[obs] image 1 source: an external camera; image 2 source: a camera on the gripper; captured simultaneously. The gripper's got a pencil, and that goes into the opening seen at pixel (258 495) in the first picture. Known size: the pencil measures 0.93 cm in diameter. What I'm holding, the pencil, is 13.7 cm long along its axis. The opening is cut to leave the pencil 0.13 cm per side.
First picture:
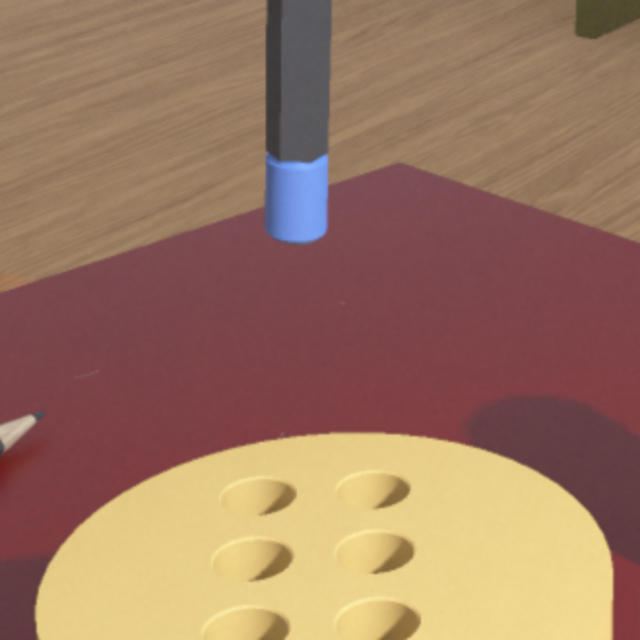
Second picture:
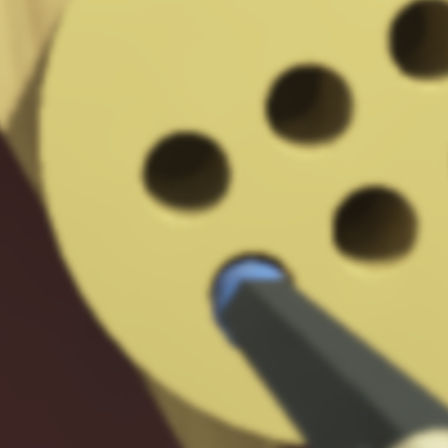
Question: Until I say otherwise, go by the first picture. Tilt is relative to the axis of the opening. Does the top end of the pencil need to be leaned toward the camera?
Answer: No
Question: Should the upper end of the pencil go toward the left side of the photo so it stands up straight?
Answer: Yes
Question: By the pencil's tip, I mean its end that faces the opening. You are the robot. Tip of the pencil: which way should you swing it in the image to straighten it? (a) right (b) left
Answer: a
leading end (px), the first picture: (295, 234)
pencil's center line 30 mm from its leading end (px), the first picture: (298, 47)
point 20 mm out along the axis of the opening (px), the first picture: (249, 387)
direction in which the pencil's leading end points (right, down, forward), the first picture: [-0.09, 0.89, 0.45]
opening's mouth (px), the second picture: (253, 296)
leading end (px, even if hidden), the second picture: (250, 303)
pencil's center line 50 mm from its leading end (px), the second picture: (302, 357)
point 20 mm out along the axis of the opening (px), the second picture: (264, 326)
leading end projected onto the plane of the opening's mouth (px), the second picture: (225, 238)
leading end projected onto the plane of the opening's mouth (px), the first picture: (311, 494)
